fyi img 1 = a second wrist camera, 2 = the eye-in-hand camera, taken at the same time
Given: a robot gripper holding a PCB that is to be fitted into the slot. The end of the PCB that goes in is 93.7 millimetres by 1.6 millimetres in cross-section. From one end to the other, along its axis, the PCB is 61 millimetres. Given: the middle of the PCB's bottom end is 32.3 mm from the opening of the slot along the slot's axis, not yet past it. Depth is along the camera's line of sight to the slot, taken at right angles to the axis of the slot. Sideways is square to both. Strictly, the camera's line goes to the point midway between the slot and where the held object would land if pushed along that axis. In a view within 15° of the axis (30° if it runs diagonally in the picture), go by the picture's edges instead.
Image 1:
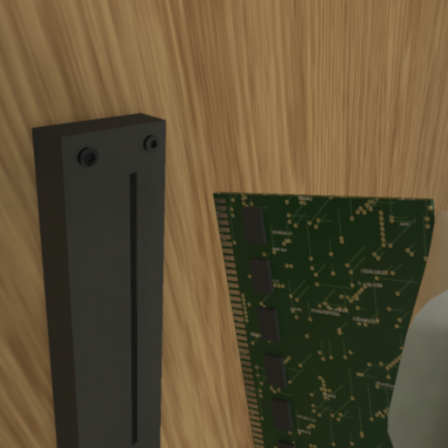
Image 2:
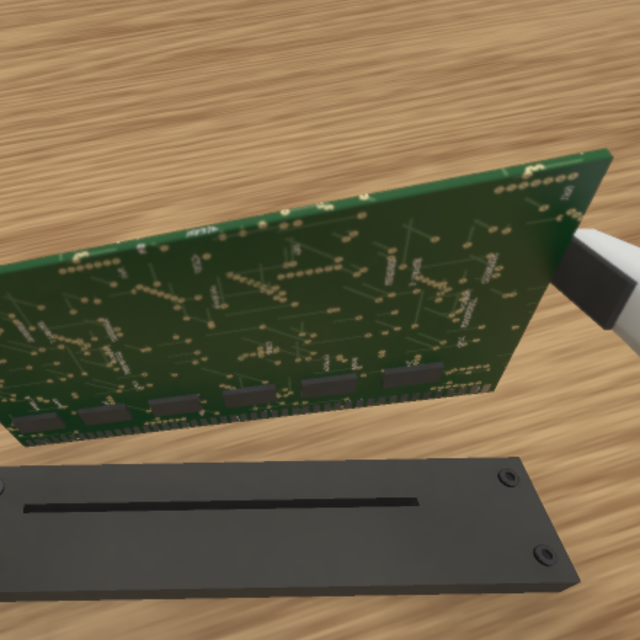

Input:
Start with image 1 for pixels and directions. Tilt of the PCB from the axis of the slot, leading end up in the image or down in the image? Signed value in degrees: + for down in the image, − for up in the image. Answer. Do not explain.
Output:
8

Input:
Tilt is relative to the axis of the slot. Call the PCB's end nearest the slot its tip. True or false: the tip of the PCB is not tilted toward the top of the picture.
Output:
True

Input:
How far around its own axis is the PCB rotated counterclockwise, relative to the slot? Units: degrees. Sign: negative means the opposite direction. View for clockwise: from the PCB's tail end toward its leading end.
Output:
-1

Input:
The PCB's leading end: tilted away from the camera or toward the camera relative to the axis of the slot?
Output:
away

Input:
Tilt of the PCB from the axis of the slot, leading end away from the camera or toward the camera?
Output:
away

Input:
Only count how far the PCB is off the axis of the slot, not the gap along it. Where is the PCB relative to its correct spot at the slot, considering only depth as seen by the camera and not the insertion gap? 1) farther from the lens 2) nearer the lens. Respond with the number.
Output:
1

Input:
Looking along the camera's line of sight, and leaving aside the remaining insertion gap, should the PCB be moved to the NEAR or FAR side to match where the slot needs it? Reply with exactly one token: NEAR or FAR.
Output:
NEAR
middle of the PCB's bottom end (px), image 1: (240, 350)
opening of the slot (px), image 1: (134, 323)
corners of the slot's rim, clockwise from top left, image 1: (129, 180), (136, 178), (137, 437), (131, 442)
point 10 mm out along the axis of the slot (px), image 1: (161, 335)
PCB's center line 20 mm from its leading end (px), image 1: (298, 362)
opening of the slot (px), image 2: (220, 505)
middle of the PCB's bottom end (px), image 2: (238, 418)
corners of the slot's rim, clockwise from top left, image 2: (31, 503), (409, 497), (412, 506), (31, 513)
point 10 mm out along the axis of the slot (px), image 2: (227, 488)
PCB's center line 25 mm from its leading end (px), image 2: (224, 362)
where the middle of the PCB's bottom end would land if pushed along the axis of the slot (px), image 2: (216, 481)
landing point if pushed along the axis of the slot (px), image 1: (150, 313)

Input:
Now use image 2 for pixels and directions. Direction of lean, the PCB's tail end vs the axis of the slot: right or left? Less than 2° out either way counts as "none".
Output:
left

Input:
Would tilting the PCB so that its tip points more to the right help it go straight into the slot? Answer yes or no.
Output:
no
